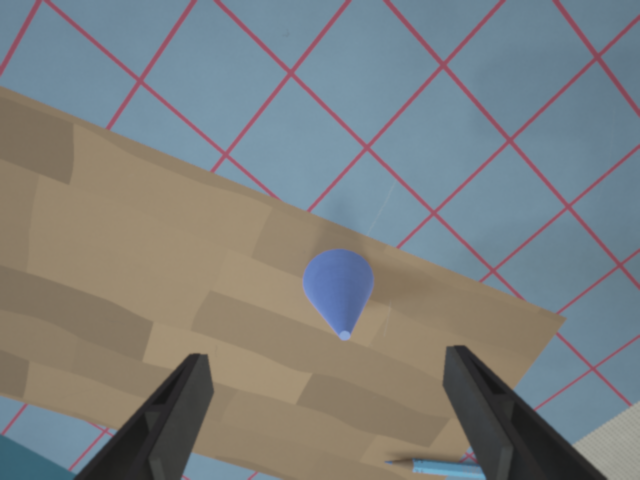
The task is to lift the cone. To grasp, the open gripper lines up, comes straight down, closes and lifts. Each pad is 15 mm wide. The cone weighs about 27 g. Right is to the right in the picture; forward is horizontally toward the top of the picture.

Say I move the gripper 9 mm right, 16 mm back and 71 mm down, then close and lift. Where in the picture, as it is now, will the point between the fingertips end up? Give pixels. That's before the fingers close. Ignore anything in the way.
(341, 302)

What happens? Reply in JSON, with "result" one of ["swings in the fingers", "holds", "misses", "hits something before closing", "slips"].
{"result": "holds"}

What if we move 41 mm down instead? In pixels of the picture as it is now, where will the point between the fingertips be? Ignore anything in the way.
(325, 303)

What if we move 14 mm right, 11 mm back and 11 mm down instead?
(366, 374)

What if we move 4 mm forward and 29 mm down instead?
(325, 309)

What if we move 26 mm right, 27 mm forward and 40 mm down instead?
(390, 245)

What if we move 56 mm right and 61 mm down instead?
(440, 282)

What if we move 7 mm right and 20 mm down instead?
(346, 331)

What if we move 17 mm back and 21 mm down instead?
(325, 368)

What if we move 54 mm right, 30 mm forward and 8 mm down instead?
(502, 270)
